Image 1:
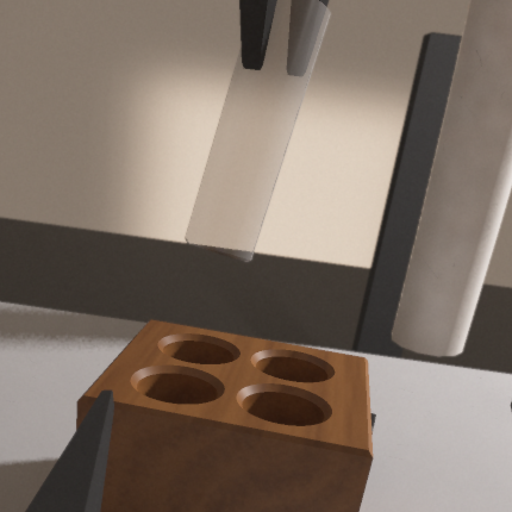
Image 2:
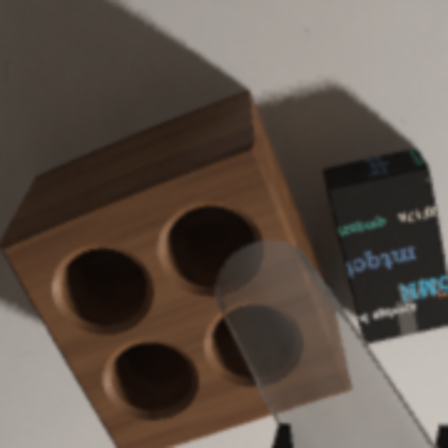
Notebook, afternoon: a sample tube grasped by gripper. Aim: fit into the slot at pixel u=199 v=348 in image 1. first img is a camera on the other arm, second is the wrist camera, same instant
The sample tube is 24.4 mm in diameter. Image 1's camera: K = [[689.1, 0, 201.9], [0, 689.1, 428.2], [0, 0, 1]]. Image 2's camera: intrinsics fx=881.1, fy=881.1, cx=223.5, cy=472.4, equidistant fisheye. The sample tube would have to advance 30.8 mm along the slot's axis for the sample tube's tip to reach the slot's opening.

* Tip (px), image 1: (217, 252)
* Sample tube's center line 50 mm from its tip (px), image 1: (263, 102)
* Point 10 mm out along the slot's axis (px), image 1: (202, 321)
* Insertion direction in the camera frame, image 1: [-0.11, 0.88, 0.46]
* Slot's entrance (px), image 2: (210, 250)
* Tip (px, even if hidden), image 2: (263, 283)
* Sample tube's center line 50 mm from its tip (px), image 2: (335, 405)
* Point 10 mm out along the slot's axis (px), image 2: (210, 265)
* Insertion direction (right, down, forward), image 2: [0.00, -0.63, 0.78]
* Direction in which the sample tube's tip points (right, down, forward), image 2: [-0.25, -0.65, 0.71]
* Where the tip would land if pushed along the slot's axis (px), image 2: (258, 232)
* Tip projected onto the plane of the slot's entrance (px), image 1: (206, 335)
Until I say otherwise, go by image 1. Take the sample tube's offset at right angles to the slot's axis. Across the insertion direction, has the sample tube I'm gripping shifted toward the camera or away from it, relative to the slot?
It has shifted away from the camera.
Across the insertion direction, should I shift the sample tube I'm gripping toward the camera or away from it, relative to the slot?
I should shift it toward the camera.
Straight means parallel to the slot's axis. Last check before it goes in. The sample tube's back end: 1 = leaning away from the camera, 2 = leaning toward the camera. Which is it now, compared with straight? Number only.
1
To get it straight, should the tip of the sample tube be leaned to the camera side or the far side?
Lean it 11.2° to the far side.
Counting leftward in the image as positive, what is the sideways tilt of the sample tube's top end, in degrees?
-10.4°
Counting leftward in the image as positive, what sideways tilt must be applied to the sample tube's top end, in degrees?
10.4°
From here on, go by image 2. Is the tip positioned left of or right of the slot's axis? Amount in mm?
Right, 13.2 mm
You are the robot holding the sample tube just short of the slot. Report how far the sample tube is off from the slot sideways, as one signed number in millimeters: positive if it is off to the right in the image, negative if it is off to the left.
+13.2 mm
